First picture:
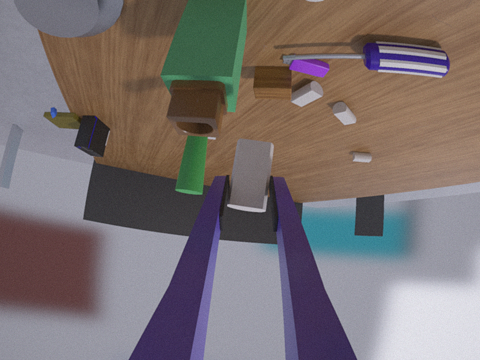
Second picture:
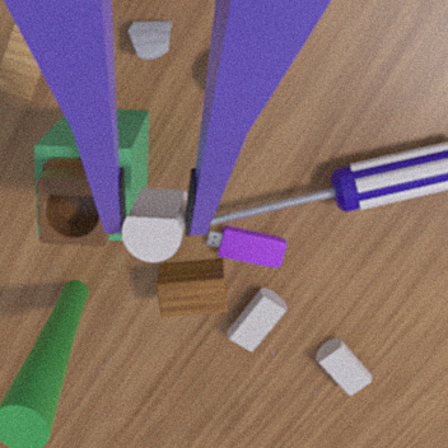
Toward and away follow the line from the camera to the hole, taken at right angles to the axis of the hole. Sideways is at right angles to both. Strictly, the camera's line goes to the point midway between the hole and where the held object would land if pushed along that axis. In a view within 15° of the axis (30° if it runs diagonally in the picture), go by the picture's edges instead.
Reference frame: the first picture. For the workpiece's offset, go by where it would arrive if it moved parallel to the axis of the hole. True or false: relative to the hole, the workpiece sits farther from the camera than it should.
False
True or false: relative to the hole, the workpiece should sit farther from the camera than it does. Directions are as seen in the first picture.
True
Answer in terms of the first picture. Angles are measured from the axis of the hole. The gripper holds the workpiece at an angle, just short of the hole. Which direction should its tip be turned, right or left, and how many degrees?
Left, 3 degrees
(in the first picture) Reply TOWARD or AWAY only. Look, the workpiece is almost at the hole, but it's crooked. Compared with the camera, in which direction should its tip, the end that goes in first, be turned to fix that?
TOWARD
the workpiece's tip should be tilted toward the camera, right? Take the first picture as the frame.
yes
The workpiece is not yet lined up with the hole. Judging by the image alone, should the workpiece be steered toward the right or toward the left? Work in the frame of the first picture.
Toward the left
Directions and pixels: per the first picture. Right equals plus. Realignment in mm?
-31.4 mm
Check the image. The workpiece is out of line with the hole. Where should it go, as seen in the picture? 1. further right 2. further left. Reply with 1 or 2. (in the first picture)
2
